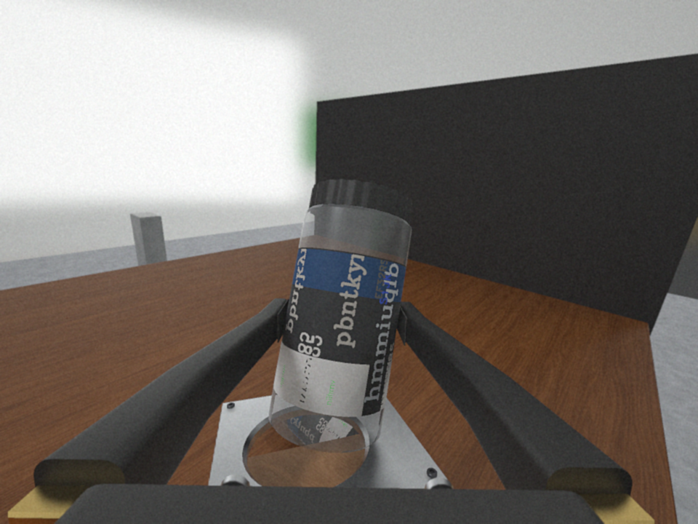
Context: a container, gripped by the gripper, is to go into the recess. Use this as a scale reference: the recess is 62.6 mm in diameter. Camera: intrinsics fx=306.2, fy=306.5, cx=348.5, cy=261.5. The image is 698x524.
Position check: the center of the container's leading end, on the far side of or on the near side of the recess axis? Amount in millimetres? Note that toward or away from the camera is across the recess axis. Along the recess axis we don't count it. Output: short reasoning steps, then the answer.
Leading end at (324, 423), recess at (307, 440)
Gap along the axis ≈ 11.5 mm
Pushed straight in, it lands at (324, 443)
Its miss has a component of 4.5 px to the near side
Scale that way ≈ 1.33 px/mm
Offset = 4.5 / 1.33 = 3.4 mm
So: near side, 3.4 mm
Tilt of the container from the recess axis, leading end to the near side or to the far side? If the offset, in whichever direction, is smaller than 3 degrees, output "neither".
near side
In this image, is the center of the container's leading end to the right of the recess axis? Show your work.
Leading end at (324, 423), recess at (307, 440)
Gap along the axis ≈ 11.5 mm
Pushed straight in, it lands at (324, 443)
Its miss has a component of 17.3 px right
Scale that way ≈ 1.89 px/mm
Offset = 17.3 / 1.89 = 9.2 mm
So: yes
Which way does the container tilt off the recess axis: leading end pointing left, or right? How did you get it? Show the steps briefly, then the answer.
Leading end at (324, 423)
50 mm back along its center line: (340, 328)
If it were straight, that would be at (323, 331)
The difference has a component of 18.1 px right
At about 1.92 px/mm, that's 18.1 / 1.92 = 9.4 mm
Its tail end leans asin(9.4 / 50) = 11° that way, so its leading end points left
So: left
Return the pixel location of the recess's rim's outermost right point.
(364, 435)
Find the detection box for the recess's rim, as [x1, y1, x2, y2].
[246, 405, 365, 490]
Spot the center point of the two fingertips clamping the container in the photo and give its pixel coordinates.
(342, 312)
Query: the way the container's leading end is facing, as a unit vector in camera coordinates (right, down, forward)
[-0.17, 0.98, -0.08]
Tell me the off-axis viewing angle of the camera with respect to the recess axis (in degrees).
53 degrees
